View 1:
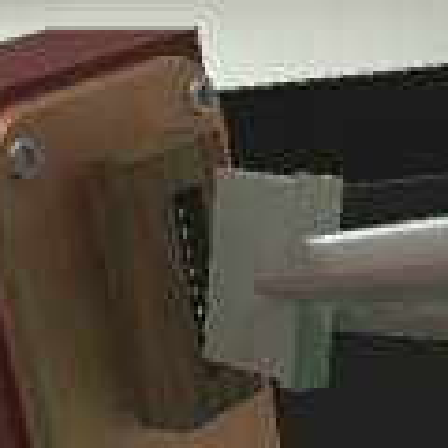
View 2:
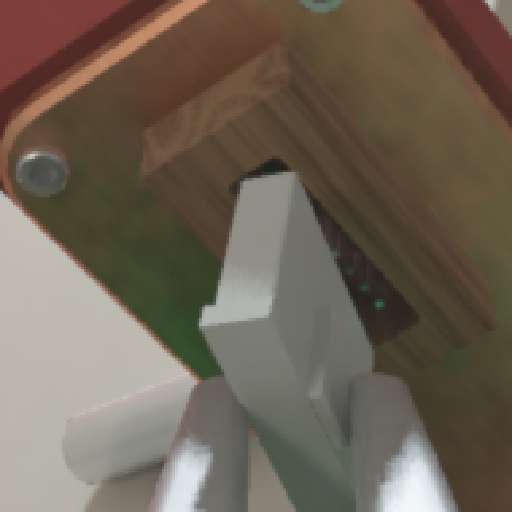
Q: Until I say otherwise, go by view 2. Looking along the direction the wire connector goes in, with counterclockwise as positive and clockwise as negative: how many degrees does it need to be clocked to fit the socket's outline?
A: 17°
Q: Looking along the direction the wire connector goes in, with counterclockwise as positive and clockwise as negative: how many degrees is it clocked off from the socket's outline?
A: -17°
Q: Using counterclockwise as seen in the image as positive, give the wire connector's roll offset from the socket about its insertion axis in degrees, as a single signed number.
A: -17
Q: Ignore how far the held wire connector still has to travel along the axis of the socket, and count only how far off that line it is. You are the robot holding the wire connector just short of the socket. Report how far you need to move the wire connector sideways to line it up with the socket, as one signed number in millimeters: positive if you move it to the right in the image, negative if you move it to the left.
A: +1.7 mm
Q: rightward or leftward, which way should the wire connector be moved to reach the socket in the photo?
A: rightward
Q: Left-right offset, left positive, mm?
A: 1.7 mm
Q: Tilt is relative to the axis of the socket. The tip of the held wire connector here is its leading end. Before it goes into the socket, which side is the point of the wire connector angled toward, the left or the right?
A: It's angled toward the right.
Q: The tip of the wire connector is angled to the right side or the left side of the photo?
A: It is angled to the right side.
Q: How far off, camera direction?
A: 2.0 mm too close to the camera.
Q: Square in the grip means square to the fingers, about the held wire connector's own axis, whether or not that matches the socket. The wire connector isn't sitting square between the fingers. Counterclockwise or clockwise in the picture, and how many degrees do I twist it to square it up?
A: Clockwise, 18°
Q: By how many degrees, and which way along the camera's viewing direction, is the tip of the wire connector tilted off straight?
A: 6° toward the camera
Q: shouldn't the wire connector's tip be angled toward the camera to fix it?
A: no
